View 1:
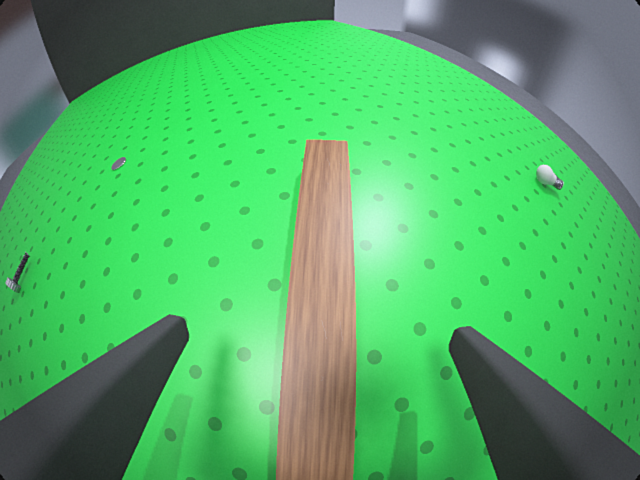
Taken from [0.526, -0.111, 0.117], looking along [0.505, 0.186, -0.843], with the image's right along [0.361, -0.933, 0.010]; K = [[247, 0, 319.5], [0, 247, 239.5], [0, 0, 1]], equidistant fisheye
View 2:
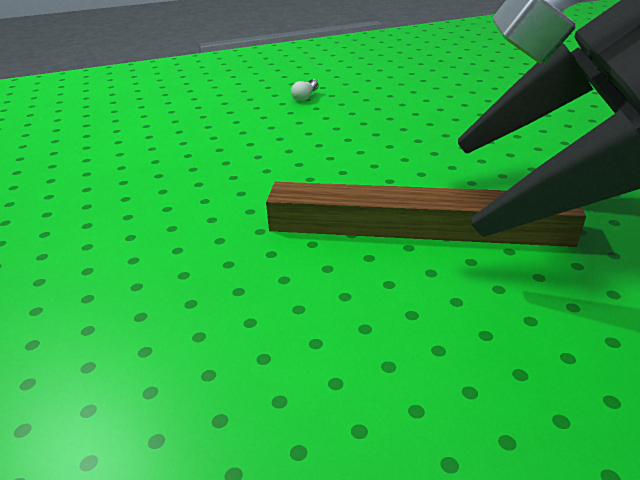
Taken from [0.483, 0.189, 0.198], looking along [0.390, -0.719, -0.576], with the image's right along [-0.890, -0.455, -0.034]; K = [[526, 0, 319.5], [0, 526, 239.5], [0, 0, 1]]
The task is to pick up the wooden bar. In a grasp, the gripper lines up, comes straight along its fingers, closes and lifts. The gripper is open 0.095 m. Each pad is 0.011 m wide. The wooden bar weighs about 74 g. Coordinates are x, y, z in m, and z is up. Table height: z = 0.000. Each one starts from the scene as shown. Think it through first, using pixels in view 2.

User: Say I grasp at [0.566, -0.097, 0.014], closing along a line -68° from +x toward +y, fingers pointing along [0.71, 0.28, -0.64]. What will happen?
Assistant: Open fingertips: [421, 252] and [412, 174]
Their height above the table: 0.014 m
Way in: clear.
The fingers overlap it by 0.020 m from their tips.
Width at the pads: 0.028 m
Once gripped, the pads press on it head-on.
Weight: about 74 g
Center of mass: [418, 212]
The pads can hold that.
Answer: It's held firmly, and lifts cleanly.

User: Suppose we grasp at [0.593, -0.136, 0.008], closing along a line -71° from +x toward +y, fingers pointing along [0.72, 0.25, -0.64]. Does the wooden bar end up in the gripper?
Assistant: Open fingertips: [397, 217] and [398, 153]
Their height above the table: 0.008 m
Way in: a finger hits the wooden bar at [440, 204].
Answer: No.
